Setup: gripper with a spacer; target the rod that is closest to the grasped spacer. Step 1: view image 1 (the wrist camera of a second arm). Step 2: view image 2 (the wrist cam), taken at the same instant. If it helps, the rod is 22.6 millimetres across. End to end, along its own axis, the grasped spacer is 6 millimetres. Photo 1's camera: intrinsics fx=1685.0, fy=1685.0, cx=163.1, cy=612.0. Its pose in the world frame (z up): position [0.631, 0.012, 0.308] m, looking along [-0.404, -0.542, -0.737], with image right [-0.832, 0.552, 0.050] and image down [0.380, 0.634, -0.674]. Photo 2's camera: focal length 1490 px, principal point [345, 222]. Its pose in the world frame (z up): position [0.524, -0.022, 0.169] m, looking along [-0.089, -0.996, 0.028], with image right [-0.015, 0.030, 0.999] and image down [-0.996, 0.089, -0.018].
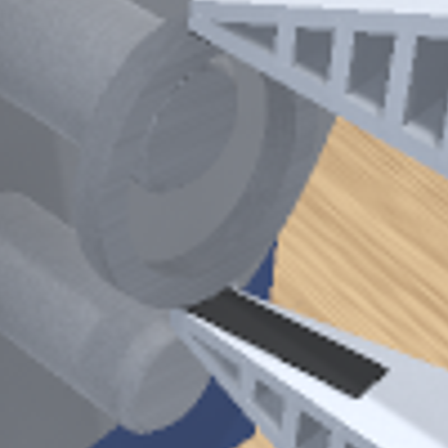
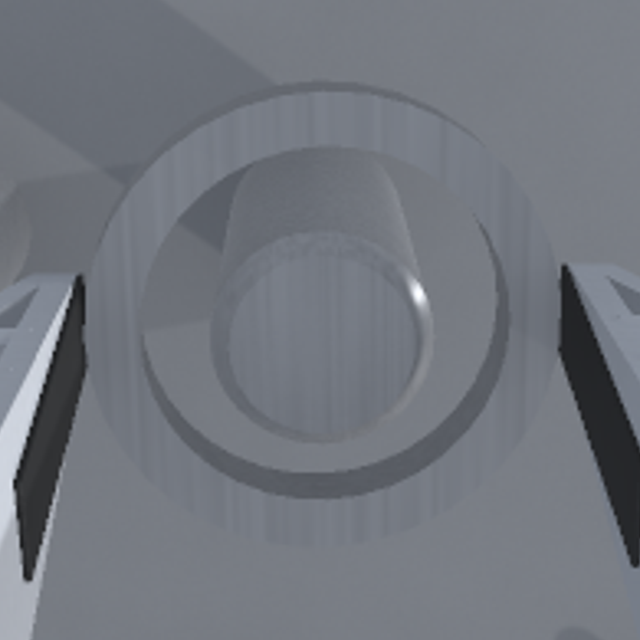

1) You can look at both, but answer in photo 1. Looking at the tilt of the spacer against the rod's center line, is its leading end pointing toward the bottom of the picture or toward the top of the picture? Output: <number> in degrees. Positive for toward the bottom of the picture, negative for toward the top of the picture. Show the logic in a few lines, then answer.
Leading end at [185, 152]
10 mm back along its center line: [233, 178]
If it were straight, that would be at [233, 182]
The difference has a component of 4.1 px toward the top of the picture
At about 7.14 px/mm, that's 4.1 / 7.14 = 0.6 mm
Its back end leans asin(0.6 / 10) = 3° that way, so its leading end points toward the bottom of the picture
Final answer: 3
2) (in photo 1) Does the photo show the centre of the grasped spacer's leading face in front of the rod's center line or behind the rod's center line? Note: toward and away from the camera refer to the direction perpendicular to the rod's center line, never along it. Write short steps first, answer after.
Photo 1: leading end at [185, 152], rod at [193, 129]
Photo 2: leading end at [321, 308], rod at [322, 346]
Let g be the gap along the axis, d the offset away from photo 1's camera, and s the offset downward in photo 1
s ≈ 3.4 mm
In photo 1 it looks 0.6 mm out along the axis: 0.81 g + 0.59 d = 0.6
In photo 2 it looks 0.1 mm across the axis (right is positive): -0.68 d - 0.73 s = 0.1
Solving: g = 3.5 mm, d = -3.8 mm
Final answer: In front
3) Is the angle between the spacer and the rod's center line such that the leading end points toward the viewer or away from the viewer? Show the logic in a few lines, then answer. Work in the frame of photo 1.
If it were straight, the spacer would be seen about 54° from end-on
It's seen about 51° from end-on
Its back end leans 54 - 51 = 3° toward the viewer, so its leading end points away from the viewer
Final answer: Away
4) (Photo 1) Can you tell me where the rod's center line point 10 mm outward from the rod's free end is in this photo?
[240, 159]
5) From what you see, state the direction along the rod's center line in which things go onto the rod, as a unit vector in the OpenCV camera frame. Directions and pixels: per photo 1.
[-0.68, -0.56, 0.47]
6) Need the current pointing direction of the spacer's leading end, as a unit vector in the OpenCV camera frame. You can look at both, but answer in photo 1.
[-0.69, -0.51, 0.52]
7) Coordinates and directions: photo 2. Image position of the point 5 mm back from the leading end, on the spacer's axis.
[325, 324]
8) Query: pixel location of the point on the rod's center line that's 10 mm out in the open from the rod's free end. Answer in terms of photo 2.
[324, 381]
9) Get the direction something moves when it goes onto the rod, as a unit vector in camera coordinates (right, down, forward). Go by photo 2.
[-0.03, -0.25, 0.97]
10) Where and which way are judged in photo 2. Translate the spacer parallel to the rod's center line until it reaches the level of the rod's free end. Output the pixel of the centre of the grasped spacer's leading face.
[320, 297]
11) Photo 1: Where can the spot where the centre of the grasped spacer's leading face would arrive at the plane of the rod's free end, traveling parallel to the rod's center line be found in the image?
[168, 142]
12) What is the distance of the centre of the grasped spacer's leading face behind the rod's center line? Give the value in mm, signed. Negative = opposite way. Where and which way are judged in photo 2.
-5.1
